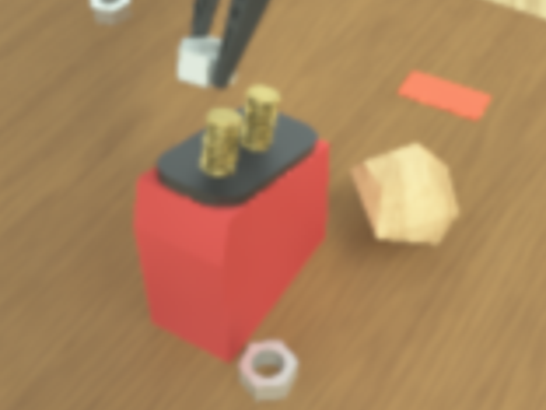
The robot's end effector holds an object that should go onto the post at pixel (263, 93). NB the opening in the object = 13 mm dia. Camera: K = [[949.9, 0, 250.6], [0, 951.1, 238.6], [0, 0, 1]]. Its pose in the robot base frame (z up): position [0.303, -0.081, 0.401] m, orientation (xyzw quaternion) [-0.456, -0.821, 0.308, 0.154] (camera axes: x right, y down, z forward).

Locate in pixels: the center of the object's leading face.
[207, 76]

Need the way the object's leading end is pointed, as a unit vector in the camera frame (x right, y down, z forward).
[-0.11, 0.87, 0.49]

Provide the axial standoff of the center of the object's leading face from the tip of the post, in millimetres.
7.3 mm

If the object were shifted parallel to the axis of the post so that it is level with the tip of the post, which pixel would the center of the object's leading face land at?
[204, 95]

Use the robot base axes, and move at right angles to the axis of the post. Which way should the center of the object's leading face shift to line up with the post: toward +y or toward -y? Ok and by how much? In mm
+y, 13.4 mm

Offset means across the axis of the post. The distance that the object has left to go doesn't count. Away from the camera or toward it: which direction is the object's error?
Toward the camera.

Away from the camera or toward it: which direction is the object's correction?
Away from the camera.

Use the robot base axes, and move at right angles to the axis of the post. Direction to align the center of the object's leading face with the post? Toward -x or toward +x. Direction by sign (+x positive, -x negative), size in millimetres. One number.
-16.8

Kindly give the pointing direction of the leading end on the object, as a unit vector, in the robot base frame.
[0.37, 0.07, -0.93]

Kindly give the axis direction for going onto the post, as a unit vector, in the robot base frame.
[0.32, 0.00, -0.95]

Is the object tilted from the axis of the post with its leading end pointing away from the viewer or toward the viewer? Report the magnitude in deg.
toward, 5°

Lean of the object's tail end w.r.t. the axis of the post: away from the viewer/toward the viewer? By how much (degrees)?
away, 5°
